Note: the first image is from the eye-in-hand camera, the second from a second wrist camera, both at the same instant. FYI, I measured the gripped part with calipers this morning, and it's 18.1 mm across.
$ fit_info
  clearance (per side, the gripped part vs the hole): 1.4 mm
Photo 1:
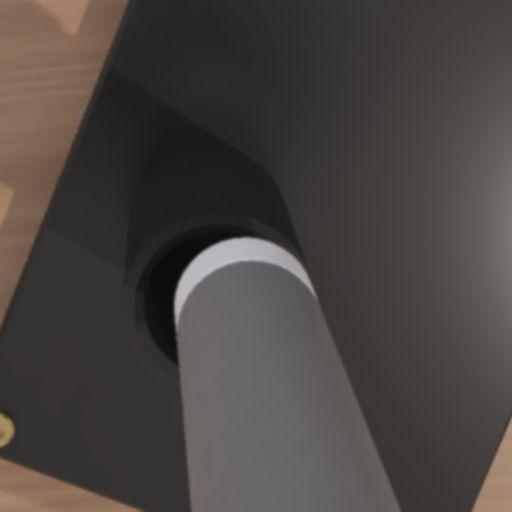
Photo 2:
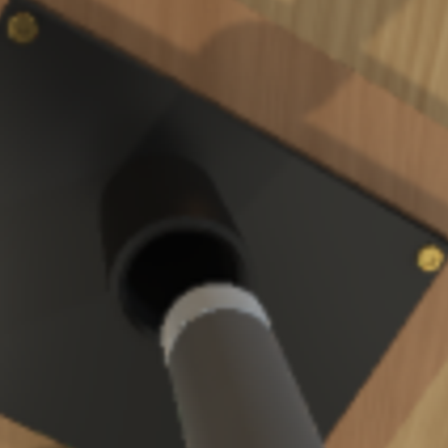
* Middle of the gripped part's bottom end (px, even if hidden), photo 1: [244, 304]
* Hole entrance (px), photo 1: [218, 307]
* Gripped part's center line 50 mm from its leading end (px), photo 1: [282, 469]
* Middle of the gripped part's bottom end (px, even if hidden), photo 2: [214, 330]
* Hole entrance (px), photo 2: [183, 287]
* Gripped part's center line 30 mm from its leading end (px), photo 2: [243, 416]
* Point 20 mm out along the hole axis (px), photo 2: [198, 332]
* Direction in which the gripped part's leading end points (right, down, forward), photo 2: [-0.14, -0.29, 0.95]
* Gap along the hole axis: 0.0120 m
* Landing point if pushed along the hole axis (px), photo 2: [205, 304]
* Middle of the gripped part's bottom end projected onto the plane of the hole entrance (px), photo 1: [239, 276]

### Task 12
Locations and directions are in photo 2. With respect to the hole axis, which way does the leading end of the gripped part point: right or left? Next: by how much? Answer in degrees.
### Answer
0°

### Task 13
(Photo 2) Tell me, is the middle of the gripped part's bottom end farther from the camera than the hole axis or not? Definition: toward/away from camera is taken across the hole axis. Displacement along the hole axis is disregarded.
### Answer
Yes

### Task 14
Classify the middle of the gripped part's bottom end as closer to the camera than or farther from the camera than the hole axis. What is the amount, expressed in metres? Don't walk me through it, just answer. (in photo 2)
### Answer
Farther, 0.0044 m
